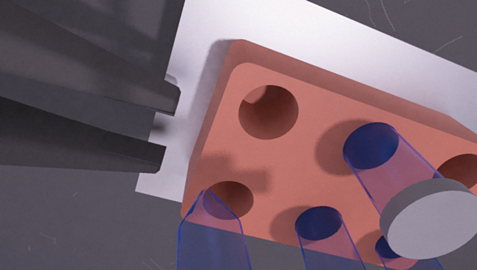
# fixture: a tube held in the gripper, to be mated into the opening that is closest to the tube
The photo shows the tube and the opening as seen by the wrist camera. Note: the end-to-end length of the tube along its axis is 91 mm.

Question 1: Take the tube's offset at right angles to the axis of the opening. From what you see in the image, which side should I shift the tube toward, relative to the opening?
The right
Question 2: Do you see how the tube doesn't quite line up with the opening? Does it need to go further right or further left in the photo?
It needs to go further right.
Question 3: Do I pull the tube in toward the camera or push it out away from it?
Push it out away from the camera, 11.5 mm.
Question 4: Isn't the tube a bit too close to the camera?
Yes
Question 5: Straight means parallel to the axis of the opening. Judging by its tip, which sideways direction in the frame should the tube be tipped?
Right
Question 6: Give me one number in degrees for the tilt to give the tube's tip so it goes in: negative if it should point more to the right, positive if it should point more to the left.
-7°
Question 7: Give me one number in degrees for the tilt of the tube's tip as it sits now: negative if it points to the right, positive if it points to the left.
+7°
